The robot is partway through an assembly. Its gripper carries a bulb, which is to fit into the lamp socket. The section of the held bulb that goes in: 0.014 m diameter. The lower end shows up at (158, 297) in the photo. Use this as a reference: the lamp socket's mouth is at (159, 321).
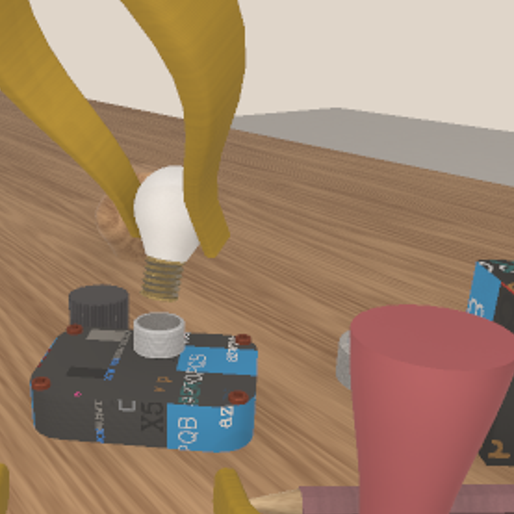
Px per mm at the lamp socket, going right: 2.8
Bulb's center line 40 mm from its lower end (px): (180, 180)

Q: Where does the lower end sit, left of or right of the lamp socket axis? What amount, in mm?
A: Left, 0.1 mm

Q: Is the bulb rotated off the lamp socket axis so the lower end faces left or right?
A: Left

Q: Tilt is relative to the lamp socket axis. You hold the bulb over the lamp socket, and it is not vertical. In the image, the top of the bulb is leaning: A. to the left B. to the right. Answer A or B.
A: B
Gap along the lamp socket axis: 11.7 mm

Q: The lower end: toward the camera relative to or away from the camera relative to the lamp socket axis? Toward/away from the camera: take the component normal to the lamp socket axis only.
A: Toward
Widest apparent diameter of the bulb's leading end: 39 px
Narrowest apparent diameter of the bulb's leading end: 7 px
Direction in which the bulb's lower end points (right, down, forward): [-0.18, 0.95, 0.25]
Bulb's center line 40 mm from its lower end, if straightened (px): (158, 181)
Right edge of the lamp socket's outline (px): (180, 321)
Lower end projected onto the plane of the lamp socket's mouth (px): (158, 328)

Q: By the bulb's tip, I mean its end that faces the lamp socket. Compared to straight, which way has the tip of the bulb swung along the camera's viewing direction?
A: Toward the camera

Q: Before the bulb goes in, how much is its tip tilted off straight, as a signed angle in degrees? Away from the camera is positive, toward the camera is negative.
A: -10°
